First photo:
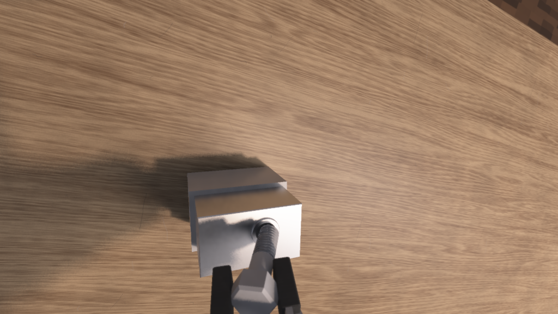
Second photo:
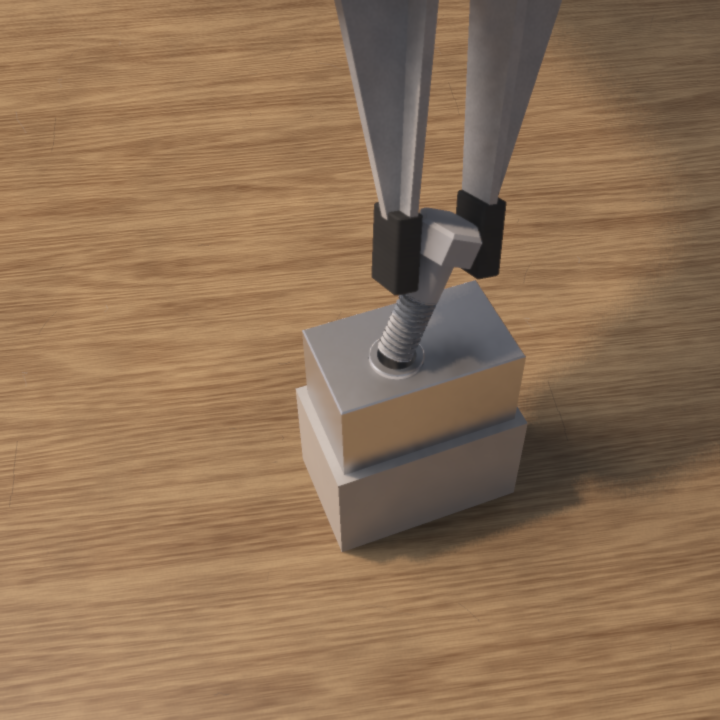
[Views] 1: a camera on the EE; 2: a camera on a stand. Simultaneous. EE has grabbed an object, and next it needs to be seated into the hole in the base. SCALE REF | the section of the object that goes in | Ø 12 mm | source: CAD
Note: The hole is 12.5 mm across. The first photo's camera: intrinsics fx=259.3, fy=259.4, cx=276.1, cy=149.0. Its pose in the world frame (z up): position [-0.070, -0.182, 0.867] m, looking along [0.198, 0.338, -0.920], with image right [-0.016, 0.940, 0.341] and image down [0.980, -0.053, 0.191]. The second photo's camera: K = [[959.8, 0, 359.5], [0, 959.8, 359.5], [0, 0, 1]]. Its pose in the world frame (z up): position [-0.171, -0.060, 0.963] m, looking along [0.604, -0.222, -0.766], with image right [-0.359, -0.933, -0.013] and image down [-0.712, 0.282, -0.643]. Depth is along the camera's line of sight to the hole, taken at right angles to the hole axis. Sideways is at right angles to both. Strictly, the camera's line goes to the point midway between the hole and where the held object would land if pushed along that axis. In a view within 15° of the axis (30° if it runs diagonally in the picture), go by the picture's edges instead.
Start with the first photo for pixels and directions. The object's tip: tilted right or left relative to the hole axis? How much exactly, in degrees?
Right, 29 deg
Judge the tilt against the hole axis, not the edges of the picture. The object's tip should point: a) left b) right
a
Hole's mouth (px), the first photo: (265, 232)
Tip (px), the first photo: (269, 232)
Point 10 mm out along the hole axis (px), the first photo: (271, 241)
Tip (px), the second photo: (394, 352)
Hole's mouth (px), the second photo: (396, 354)
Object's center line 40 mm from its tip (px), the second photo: (444, 240)
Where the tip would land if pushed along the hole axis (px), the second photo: (394, 358)
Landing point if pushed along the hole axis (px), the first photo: (267, 230)
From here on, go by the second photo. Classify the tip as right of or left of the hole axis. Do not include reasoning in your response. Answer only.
Left
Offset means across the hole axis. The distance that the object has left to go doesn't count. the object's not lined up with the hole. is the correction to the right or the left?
to the right
